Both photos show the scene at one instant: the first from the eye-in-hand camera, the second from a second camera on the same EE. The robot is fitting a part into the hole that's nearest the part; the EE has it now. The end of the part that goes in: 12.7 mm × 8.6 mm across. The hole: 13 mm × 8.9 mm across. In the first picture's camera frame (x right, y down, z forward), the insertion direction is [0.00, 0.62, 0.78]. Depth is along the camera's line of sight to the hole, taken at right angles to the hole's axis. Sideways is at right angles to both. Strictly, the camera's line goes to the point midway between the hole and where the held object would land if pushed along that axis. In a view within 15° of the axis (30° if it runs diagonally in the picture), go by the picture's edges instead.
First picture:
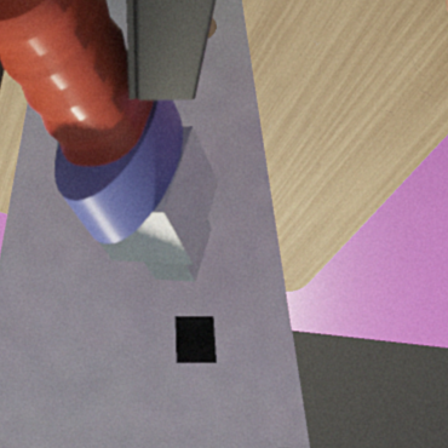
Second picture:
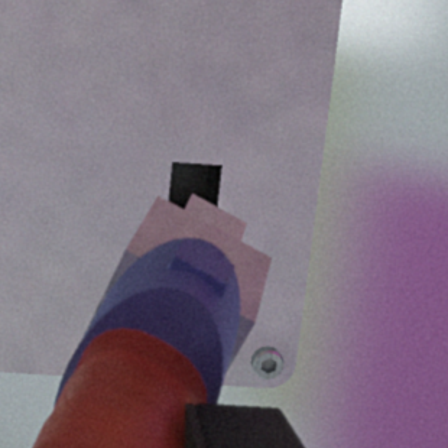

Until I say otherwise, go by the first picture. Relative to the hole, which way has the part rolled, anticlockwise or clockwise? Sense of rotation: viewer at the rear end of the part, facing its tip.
Clockwise

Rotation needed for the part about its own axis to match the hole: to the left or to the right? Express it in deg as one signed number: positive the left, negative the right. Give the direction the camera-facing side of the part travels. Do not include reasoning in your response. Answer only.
-18.6

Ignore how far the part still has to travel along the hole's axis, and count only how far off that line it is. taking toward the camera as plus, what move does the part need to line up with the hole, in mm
+3 mm

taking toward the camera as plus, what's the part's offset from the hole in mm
-3 mm

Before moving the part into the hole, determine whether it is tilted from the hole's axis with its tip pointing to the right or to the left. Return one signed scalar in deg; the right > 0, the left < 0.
+20.2

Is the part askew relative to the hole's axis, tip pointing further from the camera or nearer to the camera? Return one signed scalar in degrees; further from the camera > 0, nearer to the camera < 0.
+7.9

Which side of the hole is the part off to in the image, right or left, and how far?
Left, 3 mm

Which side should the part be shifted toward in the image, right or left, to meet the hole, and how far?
Right, 3 mm

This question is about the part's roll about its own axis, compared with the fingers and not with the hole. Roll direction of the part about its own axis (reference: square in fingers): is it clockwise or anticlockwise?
Clockwise
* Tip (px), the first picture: (184, 254)
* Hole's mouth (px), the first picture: (195, 339)
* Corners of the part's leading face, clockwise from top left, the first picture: (174, 229), (211, 230), (195, 281), (157, 279)
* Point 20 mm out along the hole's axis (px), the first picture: (200, 281)
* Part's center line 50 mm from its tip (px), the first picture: (72, 62)
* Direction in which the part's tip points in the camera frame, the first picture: [0.35, 0.50, 0.79]
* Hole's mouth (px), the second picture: (193, 198)
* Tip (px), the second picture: (202, 240)
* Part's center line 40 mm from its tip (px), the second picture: (126, 417)
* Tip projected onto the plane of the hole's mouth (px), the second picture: (176, 181)
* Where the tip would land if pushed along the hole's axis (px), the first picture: (180, 328)
